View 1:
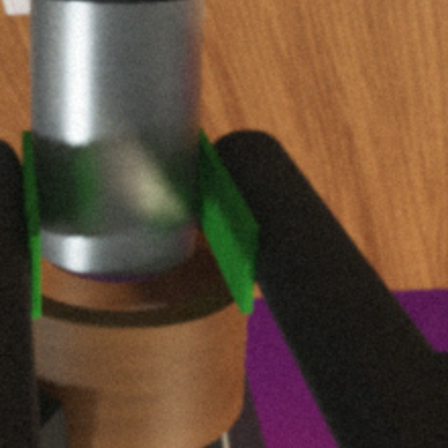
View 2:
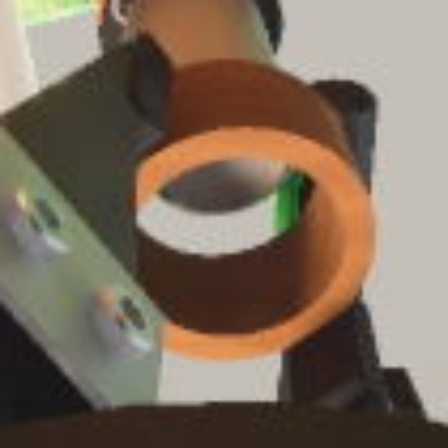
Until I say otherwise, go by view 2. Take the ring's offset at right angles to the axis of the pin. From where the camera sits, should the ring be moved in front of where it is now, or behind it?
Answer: in front
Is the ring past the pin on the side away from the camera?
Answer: Yes
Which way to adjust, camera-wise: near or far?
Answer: Near.
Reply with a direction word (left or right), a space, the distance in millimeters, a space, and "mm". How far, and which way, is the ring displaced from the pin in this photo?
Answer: left 0.7 mm
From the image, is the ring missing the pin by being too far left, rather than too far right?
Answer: Yes
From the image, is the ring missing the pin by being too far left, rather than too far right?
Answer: Yes
